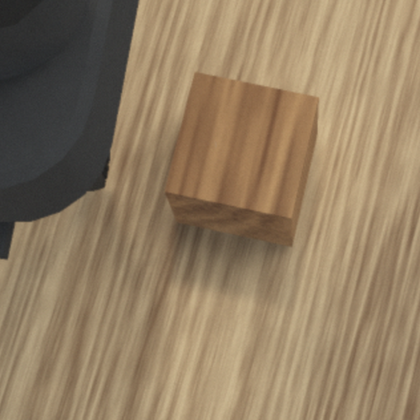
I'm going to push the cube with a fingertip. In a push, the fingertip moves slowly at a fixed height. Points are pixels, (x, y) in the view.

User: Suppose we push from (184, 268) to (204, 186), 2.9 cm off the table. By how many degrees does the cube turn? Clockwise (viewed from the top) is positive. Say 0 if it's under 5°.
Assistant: 14
